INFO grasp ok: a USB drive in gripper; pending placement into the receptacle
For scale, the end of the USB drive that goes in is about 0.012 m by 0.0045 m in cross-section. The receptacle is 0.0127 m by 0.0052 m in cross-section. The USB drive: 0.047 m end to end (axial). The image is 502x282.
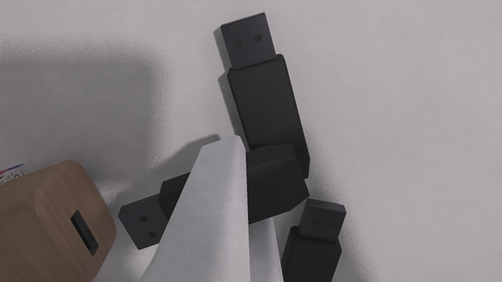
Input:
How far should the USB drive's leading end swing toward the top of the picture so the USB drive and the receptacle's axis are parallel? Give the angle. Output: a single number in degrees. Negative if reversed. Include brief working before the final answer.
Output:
Leading end at [129, 228]
30 mm back along its center line: [236, 192]
If it were straight, that would be at [236, 194]
The difference has a component of 2.0 px toward the top of the picture
At about 3.94 px/mm, that's 2.0 / 3.94 = 0.5 mm
Its back end leans asin(0.5 / 30) = 1° that way, so its leading end points toward the bottom of the picture
So: 1
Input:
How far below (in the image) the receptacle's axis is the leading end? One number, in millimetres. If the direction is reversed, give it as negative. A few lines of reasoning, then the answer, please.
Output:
Leading end at [129, 228], receptacle at [85, 233]
Gap along the axis ≈ 12.6 mm
Pushed straight in, it lands at [86, 242]
Its miss has a component of 9.2 px toward the bottom of the picture
Scale that way ≈ 3.76 px/mm
Offset = 9.2 / 3.76 = 2.4 mm
So: 2.4
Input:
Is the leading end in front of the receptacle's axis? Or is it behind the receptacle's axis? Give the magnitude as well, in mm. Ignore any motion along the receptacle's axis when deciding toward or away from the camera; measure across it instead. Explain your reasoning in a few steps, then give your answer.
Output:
Leading end at [129, 228], receptacle at [85, 233]
Gap along the axis ≈ 12.6 mm
Pushed straight in, it lands at [86, 242]
Its miss has a component of 0.9 px toward the viewer
Scale that way ≈ 2.12 px/mm
Offset = 0.9 / 2.12 = 0.4 mm
So: 0.4 mm in front
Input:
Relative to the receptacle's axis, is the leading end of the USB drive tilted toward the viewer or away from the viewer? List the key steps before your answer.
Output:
If it were straight, the USB drive would be seen about 64° from end-on
It's seen about 66° from end-on
Its back end leans 66 - 64 = 2° away from the viewer, so its leading end points toward the viewer
So: Toward
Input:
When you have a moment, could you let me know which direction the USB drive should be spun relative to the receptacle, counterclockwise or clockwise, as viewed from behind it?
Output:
Clockwise
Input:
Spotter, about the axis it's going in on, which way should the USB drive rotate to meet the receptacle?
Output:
Clockwise
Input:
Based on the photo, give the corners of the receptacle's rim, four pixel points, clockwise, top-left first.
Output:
[77, 208], [99, 246], [92, 257], [69, 218]
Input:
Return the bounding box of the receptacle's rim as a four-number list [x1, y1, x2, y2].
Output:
[69, 208, 99, 257]
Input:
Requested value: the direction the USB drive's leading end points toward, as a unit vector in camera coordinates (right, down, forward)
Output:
[-0.94, 0.33, 0.09]
